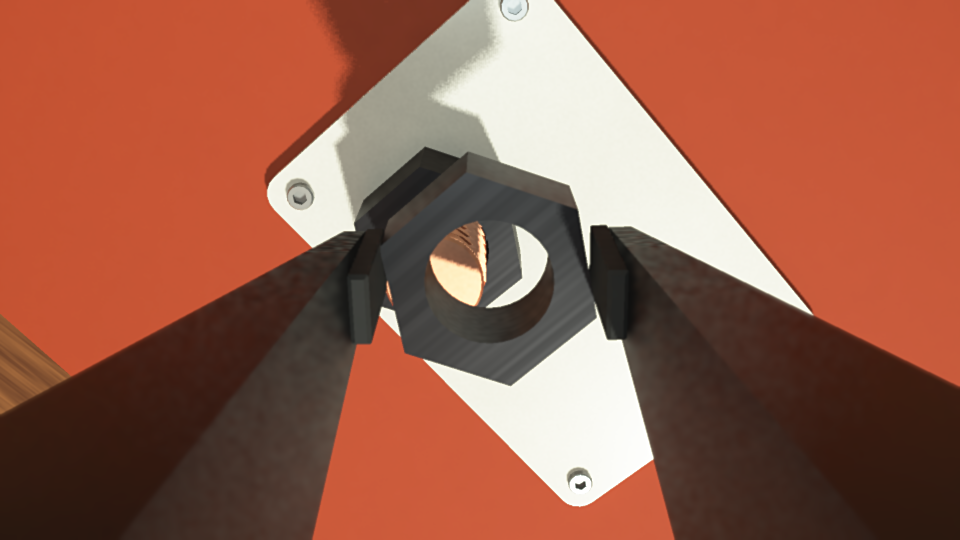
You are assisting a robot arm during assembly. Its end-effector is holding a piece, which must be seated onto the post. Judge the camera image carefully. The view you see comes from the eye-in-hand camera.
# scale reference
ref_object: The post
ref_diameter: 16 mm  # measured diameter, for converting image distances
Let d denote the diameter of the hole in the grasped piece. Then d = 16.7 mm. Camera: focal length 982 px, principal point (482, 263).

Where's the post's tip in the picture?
(434, 282)

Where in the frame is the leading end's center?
(488, 252)

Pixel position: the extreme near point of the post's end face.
(437, 238)

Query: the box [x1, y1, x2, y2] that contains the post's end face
[387, 238, 481, 325]

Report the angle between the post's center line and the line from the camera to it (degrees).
22°

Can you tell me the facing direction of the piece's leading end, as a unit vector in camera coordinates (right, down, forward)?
[0.00, -0.30, 0.95]

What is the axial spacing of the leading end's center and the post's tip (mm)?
9 mm

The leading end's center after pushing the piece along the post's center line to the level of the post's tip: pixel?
(489, 231)

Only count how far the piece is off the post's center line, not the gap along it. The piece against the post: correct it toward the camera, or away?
away

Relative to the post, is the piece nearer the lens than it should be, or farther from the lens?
Nearer

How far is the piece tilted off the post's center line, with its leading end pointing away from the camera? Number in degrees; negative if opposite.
3

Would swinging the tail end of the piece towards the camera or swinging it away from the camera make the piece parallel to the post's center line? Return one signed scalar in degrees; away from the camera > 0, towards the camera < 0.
3

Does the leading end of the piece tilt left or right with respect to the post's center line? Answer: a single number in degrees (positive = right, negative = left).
0

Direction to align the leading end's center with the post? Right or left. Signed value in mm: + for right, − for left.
-8

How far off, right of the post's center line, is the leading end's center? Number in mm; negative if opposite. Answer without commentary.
8

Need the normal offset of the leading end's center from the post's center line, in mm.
12 mm
